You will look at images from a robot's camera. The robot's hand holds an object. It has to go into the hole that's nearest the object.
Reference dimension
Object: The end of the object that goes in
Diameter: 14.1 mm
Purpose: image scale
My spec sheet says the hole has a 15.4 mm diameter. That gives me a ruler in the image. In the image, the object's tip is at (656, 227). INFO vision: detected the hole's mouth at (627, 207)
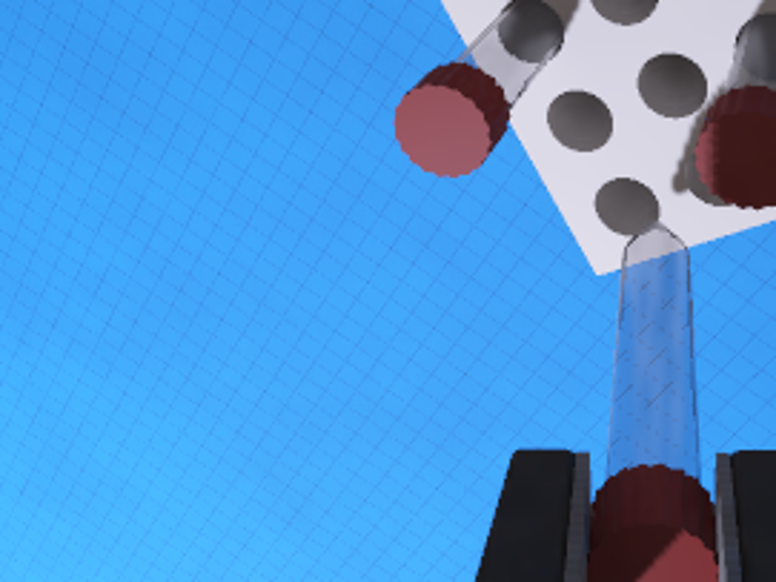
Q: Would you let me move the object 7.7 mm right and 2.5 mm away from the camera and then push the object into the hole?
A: No. That move goes the wrong way. Tilt the object's tail end 9.3 degrees left and 5.7 degrees away from the camera, pivoting on its tip. Move the object 7.7 mm left and 2.5 mm away from the camera. Then push it straight in.
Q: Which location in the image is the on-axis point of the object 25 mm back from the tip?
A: (655, 295)
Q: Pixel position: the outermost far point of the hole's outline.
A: (617, 233)
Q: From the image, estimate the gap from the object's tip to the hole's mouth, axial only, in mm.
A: 6.6 mm
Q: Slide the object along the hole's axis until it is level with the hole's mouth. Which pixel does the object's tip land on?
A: (661, 211)
